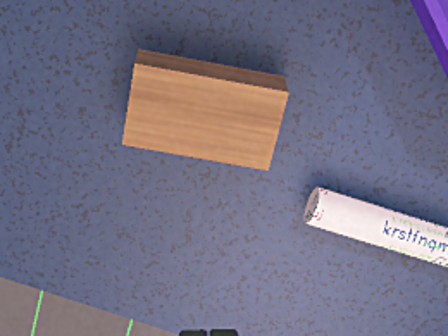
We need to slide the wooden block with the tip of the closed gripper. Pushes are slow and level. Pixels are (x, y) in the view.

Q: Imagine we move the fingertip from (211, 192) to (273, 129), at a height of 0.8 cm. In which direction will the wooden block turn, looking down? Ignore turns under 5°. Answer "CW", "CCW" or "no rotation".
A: CCW
